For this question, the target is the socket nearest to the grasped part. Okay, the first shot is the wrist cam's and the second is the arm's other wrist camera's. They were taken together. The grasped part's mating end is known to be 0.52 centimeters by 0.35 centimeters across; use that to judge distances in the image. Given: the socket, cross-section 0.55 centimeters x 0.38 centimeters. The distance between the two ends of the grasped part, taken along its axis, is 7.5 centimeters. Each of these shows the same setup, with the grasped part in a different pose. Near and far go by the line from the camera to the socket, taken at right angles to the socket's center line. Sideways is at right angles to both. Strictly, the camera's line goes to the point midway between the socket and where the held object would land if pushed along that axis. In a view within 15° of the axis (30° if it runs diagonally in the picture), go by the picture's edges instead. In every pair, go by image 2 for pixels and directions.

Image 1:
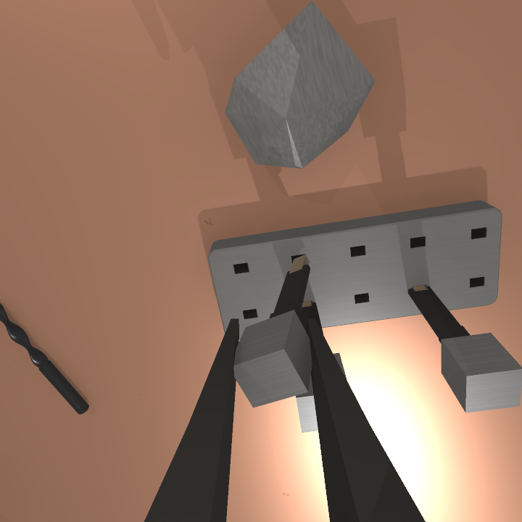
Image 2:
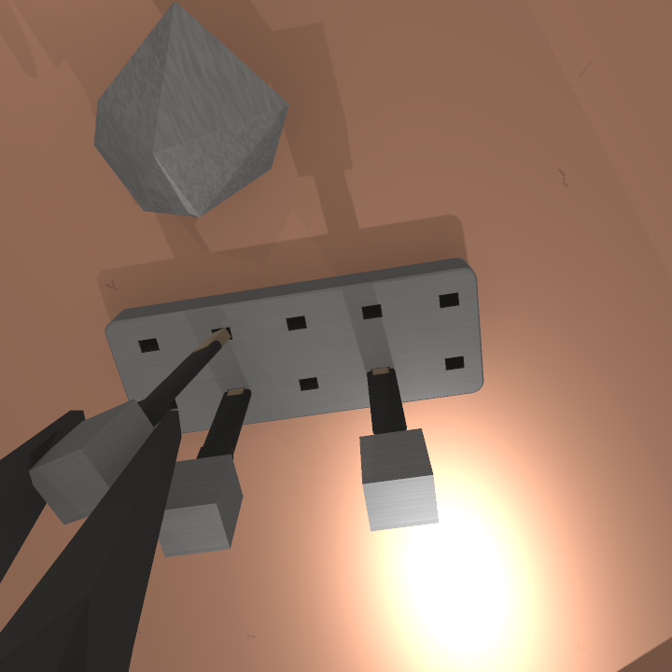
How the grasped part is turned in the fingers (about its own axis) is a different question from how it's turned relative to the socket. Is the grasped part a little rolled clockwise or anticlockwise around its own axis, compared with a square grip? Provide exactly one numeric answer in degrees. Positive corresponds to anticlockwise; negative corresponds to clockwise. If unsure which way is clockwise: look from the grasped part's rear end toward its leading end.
28
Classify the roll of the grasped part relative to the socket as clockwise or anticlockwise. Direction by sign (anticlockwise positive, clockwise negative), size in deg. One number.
19
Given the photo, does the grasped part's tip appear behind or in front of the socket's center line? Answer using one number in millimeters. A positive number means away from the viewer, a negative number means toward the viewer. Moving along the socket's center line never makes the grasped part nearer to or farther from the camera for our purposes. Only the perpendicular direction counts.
-1.5
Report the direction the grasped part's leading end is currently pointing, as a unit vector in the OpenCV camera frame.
[0.19, -0.40, 0.90]

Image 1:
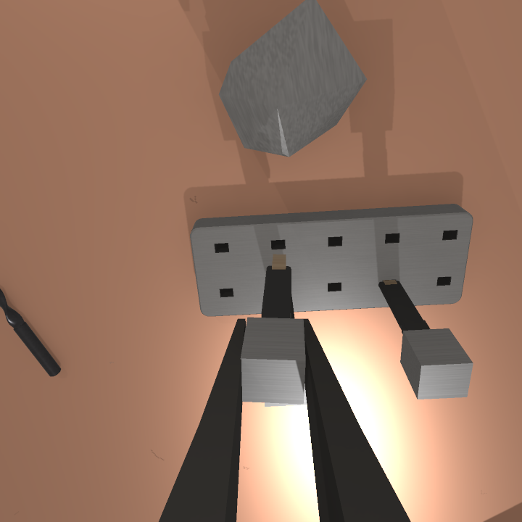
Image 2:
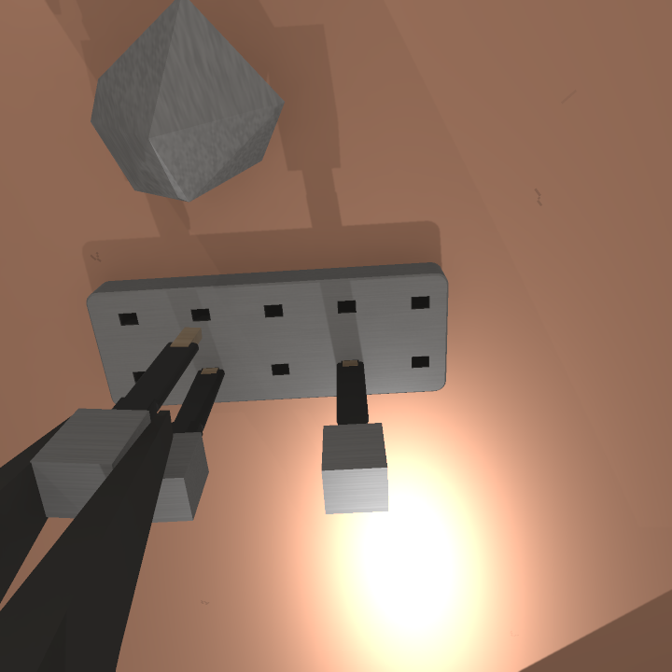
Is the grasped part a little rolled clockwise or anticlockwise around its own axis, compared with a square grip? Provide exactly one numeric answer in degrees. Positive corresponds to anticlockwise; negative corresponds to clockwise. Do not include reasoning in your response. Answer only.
0
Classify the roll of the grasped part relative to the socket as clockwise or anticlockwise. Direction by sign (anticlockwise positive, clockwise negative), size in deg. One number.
-3
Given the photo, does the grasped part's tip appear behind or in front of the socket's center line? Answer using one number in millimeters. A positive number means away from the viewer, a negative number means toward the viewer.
0.9
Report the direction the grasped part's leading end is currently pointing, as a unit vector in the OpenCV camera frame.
[0.06, -0.41, 0.91]

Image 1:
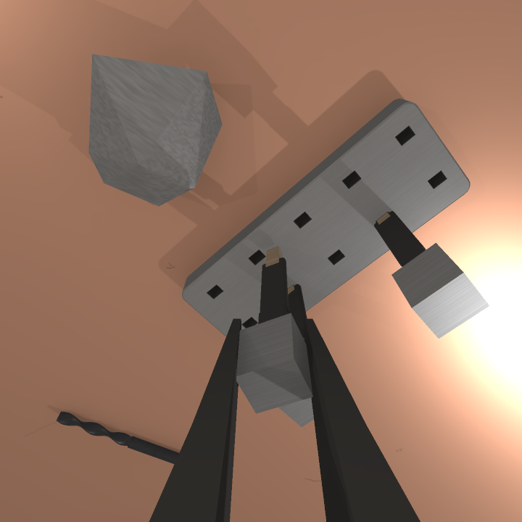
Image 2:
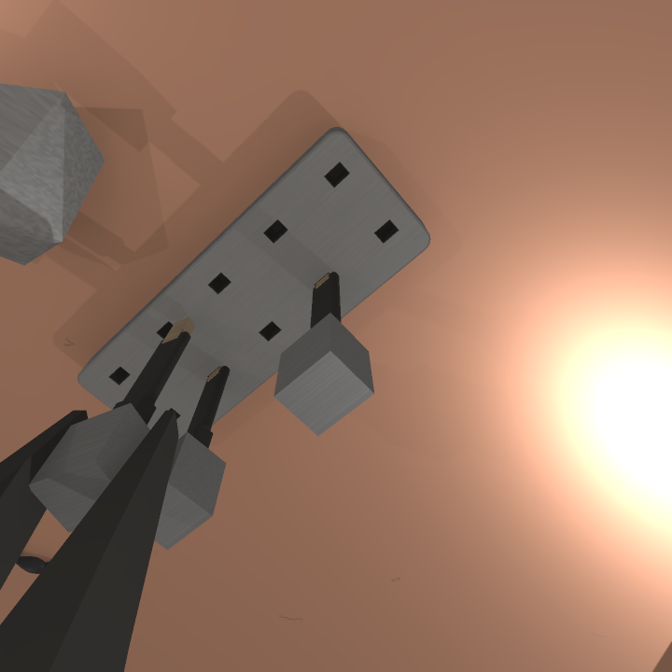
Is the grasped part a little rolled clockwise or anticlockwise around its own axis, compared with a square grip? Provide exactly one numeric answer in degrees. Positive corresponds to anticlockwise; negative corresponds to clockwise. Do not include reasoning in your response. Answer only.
23
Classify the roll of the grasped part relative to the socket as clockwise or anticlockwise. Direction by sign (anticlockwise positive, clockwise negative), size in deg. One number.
-18
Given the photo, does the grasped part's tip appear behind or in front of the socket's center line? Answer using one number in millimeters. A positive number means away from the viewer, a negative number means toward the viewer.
-7.0
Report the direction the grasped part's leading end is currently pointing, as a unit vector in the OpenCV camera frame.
[0.02, -0.47, 0.88]
